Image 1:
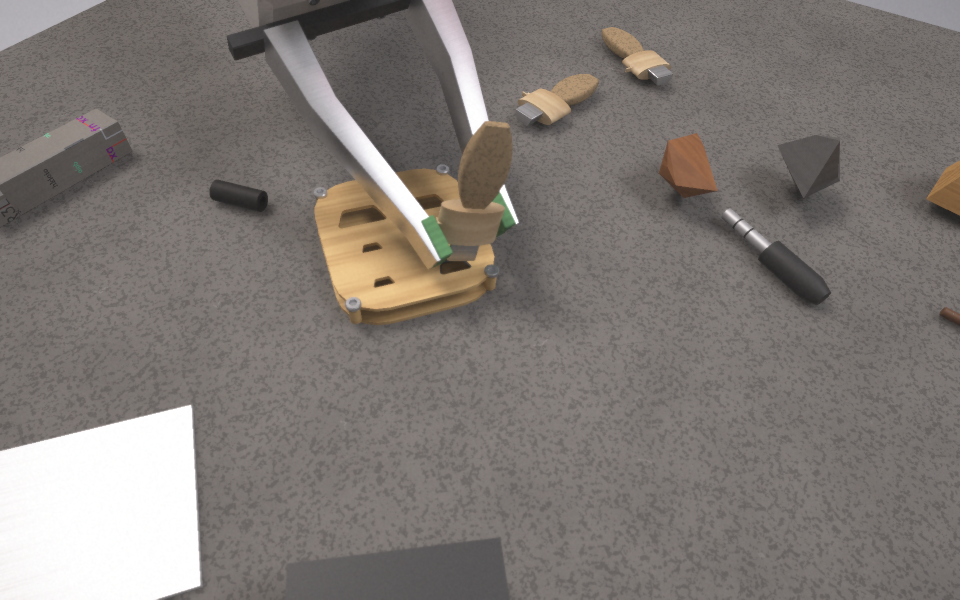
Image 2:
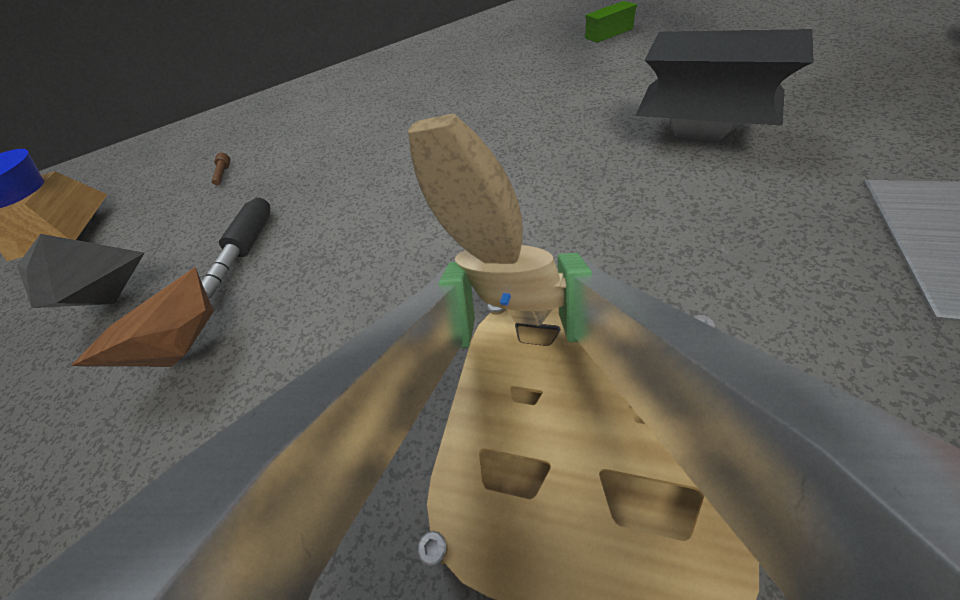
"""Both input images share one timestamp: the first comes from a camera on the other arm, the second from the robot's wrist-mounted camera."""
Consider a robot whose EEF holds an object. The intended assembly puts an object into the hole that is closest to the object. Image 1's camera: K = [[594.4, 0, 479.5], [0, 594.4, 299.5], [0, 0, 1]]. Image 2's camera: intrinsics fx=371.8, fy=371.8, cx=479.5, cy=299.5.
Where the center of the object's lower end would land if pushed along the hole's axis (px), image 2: (531, 328)

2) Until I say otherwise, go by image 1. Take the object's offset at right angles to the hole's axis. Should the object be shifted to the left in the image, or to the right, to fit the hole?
It should be shifted to the left.

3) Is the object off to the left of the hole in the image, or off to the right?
It's off to the right.
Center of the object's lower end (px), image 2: (530, 315)
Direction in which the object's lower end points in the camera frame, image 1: [-0.23, 0.69, 0.68]

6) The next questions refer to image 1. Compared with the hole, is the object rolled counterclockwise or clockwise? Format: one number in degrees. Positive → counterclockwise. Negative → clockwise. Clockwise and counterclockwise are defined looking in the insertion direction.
-8

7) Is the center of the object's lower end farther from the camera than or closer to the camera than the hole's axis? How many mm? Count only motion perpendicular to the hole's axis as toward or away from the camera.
Closer, 1.0 mm

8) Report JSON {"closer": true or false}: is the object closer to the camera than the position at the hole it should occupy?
{"closer": true}
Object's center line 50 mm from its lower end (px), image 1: (487, 157)
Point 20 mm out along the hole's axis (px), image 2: (533, 294)
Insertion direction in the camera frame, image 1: [-0.06, 0.61, 0.79]

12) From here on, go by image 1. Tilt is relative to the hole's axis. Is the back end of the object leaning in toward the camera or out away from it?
away

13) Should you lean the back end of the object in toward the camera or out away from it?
toward
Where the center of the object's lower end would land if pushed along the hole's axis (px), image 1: (458, 266)
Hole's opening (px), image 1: (453, 264)
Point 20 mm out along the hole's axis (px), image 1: (455, 233)
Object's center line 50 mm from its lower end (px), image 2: (463, 186)
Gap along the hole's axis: 7.1 mm
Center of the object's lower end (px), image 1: (459, 256)
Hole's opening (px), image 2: (536, 333)

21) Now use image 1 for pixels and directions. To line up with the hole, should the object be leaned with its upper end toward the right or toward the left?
Its upper end should be leaned toward the left.
